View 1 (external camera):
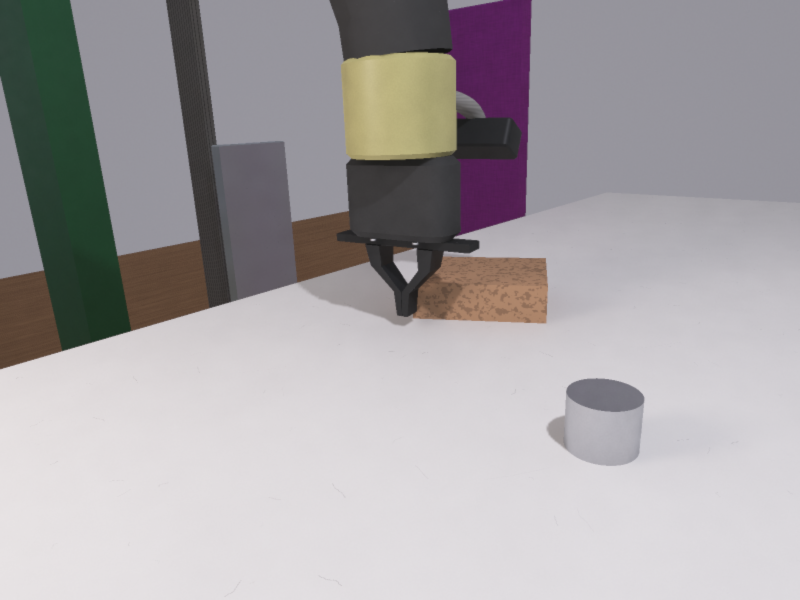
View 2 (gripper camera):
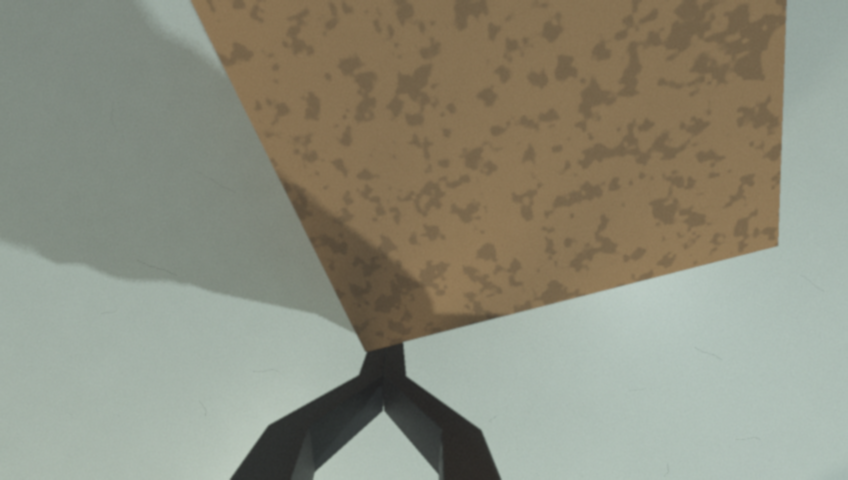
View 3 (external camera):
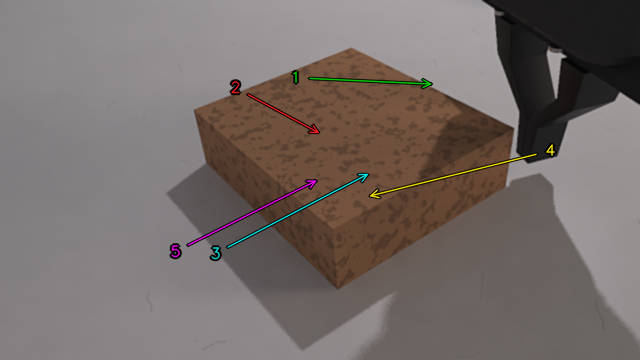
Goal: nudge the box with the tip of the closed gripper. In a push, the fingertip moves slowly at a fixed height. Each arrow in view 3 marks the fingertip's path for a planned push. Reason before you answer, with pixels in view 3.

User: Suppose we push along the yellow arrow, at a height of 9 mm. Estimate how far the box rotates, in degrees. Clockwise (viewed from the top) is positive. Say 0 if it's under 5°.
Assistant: Center of mass: (345, 147)
Path: (536, 154) to (370, 195)
Looking along the push, its line passes 28 mm left of the center of mass.
Pushing on the left turns it clockwise.
Answer: 31
